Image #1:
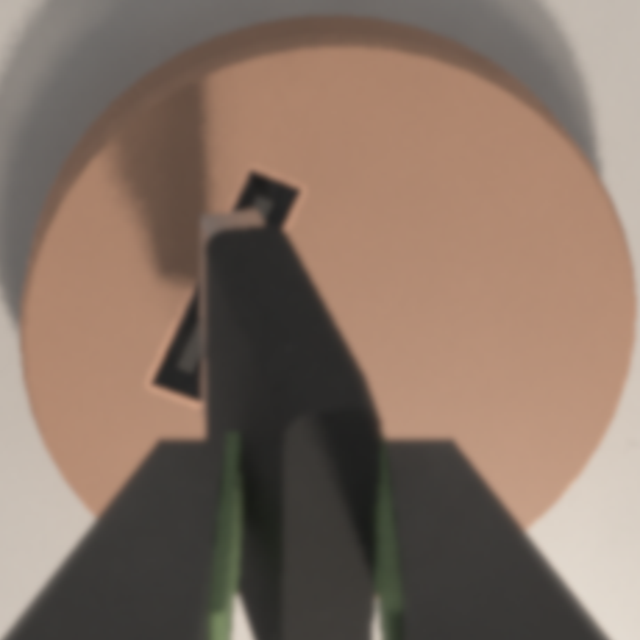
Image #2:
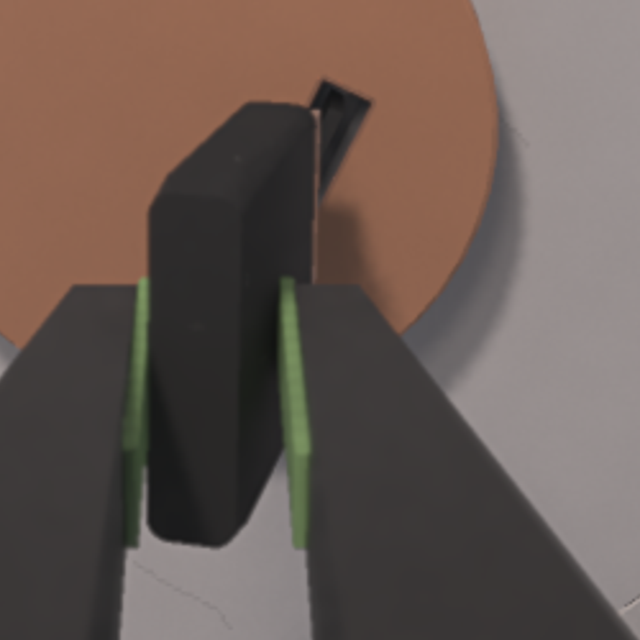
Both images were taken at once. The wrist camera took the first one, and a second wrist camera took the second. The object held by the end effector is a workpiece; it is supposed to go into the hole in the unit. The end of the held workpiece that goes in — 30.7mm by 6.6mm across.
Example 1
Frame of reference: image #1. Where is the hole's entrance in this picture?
(224, 288)
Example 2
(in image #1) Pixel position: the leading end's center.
(229, 332)
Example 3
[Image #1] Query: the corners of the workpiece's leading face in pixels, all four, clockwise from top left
(199, 214), (257, 208), (256, 442), (202, 449)
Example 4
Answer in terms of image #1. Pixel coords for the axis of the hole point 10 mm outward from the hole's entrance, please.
(228, 322)
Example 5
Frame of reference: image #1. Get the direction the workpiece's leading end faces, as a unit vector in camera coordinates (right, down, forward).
[-0.24, -0.42, 0.88]
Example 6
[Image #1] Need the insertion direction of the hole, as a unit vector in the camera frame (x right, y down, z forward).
[-0.09, -0.35, 0.93]
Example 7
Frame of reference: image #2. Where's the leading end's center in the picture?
(290, 233)
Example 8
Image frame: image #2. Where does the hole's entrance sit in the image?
(294, 195)
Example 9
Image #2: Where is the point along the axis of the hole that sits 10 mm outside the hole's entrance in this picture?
(290, 223)
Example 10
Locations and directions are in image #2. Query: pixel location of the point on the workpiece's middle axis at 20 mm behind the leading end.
(253, 286)
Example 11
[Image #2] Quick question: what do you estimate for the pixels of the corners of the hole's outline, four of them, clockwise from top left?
(322, 78), (372, 102), (266, 307), (218, 284)
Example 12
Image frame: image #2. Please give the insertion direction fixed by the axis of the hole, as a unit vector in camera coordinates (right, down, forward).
[0.09, -0.27, 0.96]
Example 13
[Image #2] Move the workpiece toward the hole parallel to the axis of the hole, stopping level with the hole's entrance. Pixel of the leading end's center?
(294, 195)
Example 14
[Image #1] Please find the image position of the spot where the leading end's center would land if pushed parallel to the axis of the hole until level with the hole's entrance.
(224, 288)
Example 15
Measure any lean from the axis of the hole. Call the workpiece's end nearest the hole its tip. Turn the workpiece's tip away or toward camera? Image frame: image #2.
toward
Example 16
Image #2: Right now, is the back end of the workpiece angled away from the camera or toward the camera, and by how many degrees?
Toward the camera, 4 degrees
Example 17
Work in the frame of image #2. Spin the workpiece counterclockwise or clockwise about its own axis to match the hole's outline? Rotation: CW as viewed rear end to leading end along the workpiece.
clockwise
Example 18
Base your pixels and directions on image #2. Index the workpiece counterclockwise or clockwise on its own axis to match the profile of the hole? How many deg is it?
25° clockwise
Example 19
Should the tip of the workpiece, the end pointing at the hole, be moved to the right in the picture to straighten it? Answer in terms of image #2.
No
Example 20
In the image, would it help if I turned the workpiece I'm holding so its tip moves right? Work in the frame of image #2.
No
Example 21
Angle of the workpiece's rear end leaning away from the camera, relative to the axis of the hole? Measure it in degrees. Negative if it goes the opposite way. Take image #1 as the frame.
+5
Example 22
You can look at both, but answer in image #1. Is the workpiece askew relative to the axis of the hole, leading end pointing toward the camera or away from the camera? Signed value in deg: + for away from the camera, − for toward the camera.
-5
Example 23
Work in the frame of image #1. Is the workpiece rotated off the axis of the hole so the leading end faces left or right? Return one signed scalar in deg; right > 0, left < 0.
-9
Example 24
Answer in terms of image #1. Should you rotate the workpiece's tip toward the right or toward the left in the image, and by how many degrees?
Toward the right, 9°
